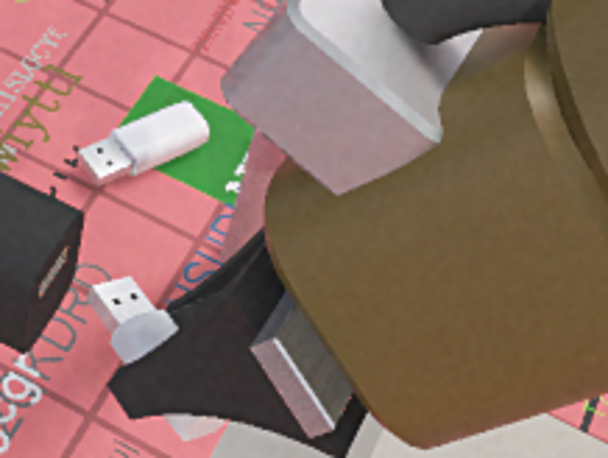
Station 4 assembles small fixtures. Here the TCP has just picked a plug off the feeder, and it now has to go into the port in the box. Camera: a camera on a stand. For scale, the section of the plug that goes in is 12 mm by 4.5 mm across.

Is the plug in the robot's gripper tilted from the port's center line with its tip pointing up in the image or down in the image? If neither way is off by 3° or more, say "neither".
up
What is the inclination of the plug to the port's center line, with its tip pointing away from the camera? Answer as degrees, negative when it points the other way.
17
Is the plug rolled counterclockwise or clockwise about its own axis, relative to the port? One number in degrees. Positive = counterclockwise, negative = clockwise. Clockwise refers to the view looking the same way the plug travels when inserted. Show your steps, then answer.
Across its tip, its midline runs from (88, 291) to (126, 282)
Matched to the port, that would run from (85, 297) to (129, 276)
So it's rolled about 19° clockwise
Final answer: -19
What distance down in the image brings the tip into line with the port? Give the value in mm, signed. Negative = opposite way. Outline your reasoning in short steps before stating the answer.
Tip at (107, 286), port at (53, 272)
Gap along the axis ≈ 13.7 mm
Pushed straight in, it lands at (55, 260)
Its miss has a component of 11.5 px up in the image
Scale that way ≈ 4.28 px/mm
Offset = 11.5 / 4.28 = 2.7 mm
Final answer: 2.7
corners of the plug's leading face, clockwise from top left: (91, 285), (130, 275), (123, 288), (84, 298)
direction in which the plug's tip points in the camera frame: [-0.49, -0.66, 0.57]
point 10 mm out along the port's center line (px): (90, 291)
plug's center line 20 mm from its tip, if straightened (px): (186, 326)
